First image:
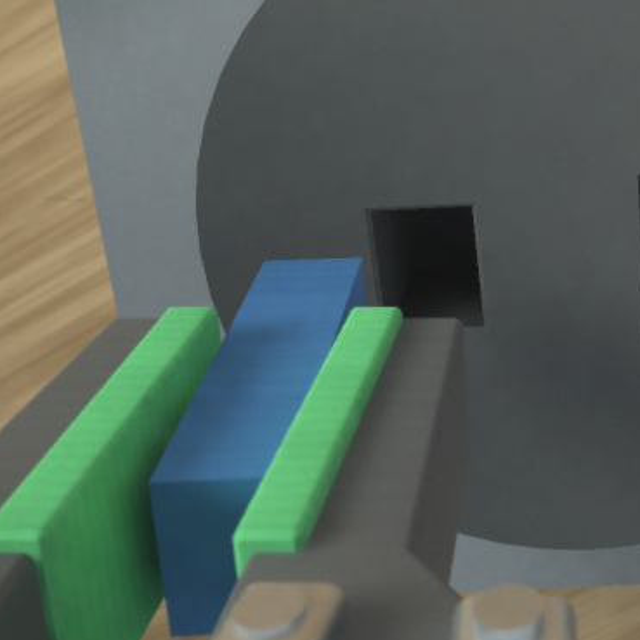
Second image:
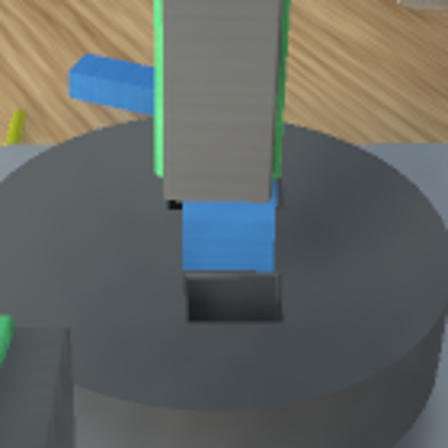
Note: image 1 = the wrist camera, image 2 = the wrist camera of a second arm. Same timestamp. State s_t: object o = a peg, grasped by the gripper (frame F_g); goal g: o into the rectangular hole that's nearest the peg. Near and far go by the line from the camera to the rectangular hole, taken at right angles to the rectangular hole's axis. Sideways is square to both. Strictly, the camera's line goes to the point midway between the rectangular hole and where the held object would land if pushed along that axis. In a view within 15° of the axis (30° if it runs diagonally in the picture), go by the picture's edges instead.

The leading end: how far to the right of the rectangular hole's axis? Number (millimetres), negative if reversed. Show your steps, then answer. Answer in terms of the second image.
Leading end at (227, 252), rectangular hole at (234, 297)
Gap along the axis ≈ 17.8 mm
Pushed straight in, it lands at (224, 331)
Its miss has a component of 8.5 px to the left
Scale that way ≈ 5.52 px/mm
Offset = 8.5 / 5.52 = 1.5 mm
=> -1.5
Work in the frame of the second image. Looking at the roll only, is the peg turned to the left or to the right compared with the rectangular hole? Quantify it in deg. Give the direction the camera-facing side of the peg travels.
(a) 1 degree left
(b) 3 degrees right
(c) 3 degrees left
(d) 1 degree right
c
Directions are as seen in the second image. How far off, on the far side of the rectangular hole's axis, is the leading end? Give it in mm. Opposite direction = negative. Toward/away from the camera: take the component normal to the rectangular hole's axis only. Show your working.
The second image: leading end at (227, 252), rectangular hole at (234, 297)
The first image: leading end at (318, 318), rectangular hole at (427, 271)
Let g be the gap along the axis, d the offset away from the second image's camera, and s the offset to the right in the second image
s ≈ -1.5 mm
In the second image it looks 7.5 mm out along the axis: 0.77 g + 0.64 d = 7.5
In the first image it looks -9.5 mm across the axis (right is positive): 0.92 d + 0.39 s = -9.5
Solving: g = 17.8 mm, d = -9.7 mm
=> -9.7
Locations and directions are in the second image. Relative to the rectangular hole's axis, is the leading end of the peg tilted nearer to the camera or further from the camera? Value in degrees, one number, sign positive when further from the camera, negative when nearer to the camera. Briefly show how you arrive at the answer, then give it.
Leading end at (227, 252)
10 mm back along its center line: (228, 201)
If it were straight, that would be at (228, 204)
The difference has a component of 3.0 px further from the camera
At about 3.48 px/mm, that's 3.0 / 3.48 = 0.9 mm
Its tail end leans asin(0.9 / 10) = 5° that way, so its leading end points nearer to the camera
=> -5
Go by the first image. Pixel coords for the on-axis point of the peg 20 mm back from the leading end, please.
(286, 402)
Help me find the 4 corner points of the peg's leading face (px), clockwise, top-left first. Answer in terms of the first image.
(264, 260), (362, 257), (371, 373), (277, 377)
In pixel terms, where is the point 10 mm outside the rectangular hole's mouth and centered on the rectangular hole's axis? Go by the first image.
(413, 303)
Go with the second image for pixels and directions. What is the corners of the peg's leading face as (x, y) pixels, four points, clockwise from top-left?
(183, 234), (270, 236), (272, 271), (181, 269)
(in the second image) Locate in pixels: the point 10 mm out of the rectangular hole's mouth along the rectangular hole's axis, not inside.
(236, 254)
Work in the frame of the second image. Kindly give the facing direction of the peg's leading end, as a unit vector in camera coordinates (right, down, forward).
[-0.02, 0.87, 0.49]
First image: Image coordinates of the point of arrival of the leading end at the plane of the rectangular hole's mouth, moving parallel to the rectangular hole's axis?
(353, 258)
